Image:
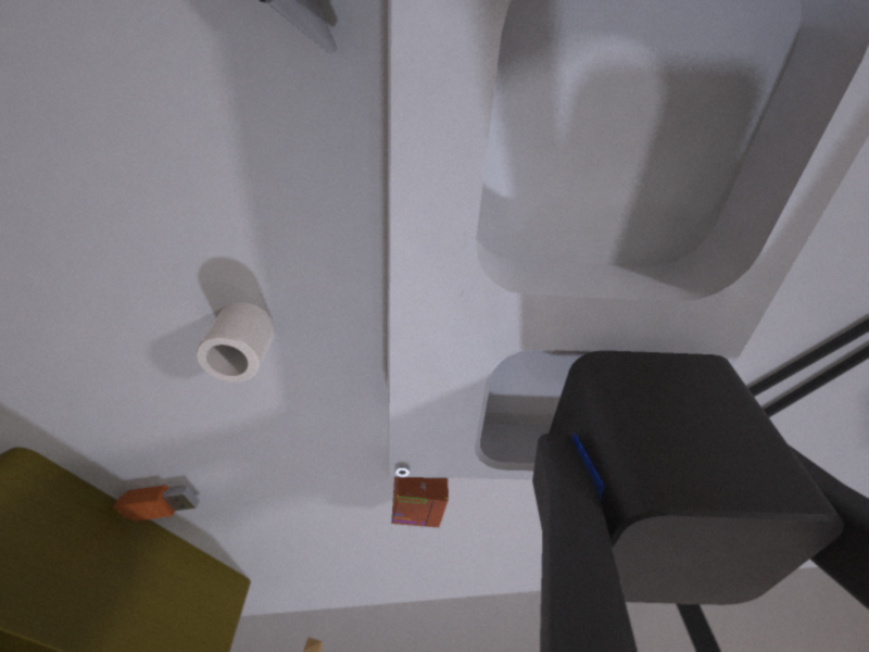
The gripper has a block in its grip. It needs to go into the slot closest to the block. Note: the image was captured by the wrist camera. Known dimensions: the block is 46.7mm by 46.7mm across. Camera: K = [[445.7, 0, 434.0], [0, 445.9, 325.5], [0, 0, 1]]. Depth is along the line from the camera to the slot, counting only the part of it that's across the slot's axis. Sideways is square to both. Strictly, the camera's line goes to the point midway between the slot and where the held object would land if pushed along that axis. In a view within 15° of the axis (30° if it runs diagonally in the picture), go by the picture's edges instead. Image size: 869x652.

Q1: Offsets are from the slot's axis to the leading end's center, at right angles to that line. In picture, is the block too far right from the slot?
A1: Yes
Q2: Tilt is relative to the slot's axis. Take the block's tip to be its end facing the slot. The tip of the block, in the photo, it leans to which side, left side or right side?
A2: right
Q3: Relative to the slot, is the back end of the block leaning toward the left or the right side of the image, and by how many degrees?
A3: Toward the left side, 3 degrees
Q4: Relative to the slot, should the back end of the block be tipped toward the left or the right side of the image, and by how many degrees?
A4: Toward the right side, 3 degrees
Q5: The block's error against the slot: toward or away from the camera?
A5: Toward
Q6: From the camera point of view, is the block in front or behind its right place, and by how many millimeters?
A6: In front, 1.6 mm
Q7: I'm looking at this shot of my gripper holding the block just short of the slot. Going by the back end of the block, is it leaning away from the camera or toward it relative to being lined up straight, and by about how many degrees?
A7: Away from the camera, 3°
